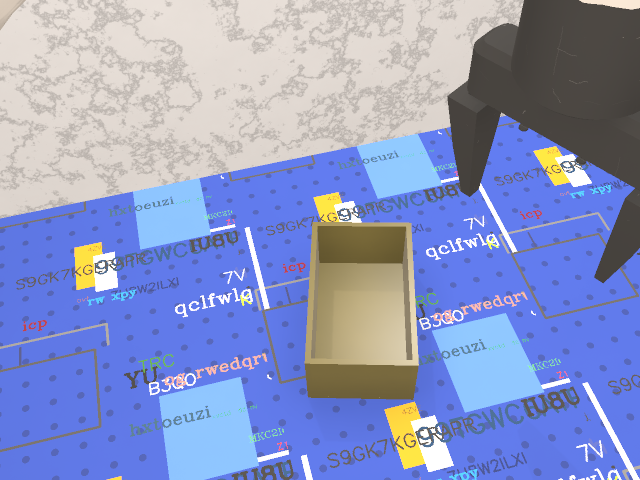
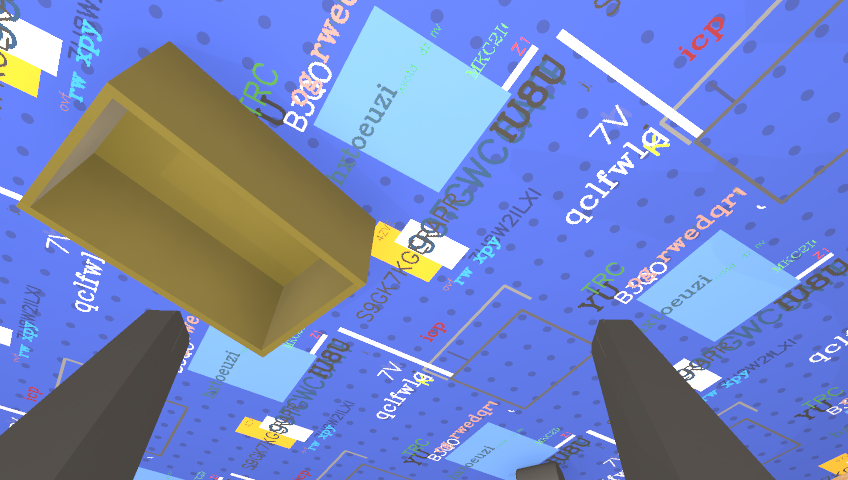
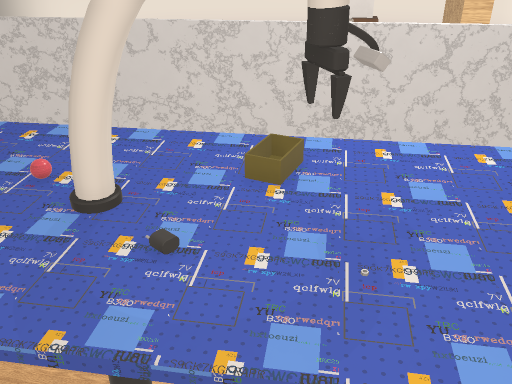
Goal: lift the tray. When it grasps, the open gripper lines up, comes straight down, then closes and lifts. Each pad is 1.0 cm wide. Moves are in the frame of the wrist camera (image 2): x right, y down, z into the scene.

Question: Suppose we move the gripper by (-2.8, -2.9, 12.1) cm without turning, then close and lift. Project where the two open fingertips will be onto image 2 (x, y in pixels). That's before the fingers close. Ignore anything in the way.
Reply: (249, 216) and (442, 220)

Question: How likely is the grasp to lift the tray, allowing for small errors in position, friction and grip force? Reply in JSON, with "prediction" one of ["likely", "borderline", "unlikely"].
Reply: {"prediction": "likely"}
